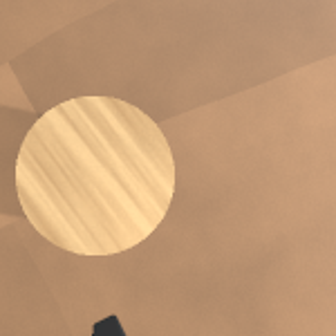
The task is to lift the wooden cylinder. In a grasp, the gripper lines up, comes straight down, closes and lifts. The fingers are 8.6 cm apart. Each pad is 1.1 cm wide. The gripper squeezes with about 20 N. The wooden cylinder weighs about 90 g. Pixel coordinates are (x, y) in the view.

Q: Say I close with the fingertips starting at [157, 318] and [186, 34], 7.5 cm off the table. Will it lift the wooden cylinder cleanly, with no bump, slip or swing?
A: No.
